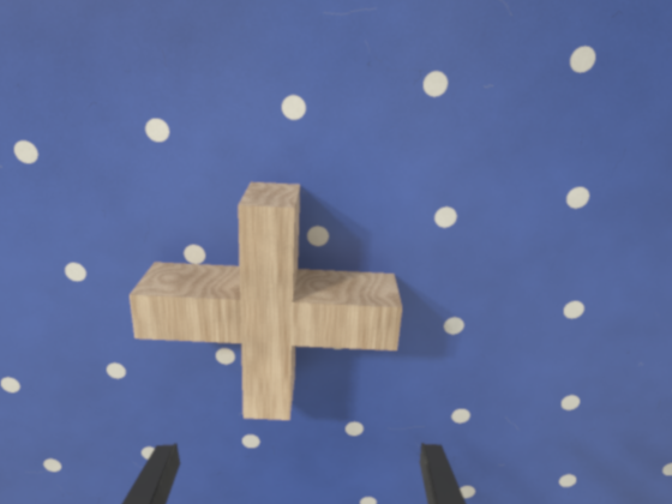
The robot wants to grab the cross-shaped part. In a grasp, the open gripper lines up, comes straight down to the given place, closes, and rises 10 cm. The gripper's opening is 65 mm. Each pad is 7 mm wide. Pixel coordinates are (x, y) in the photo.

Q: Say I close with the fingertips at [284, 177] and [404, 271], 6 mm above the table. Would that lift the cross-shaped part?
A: No
